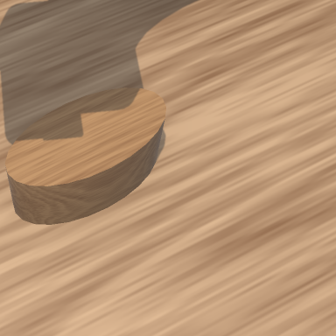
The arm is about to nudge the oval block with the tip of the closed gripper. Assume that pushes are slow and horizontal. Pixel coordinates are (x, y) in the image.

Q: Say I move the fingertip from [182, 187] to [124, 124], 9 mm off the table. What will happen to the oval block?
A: It slides, and turns counterclockwise by about 35° (seen from above).
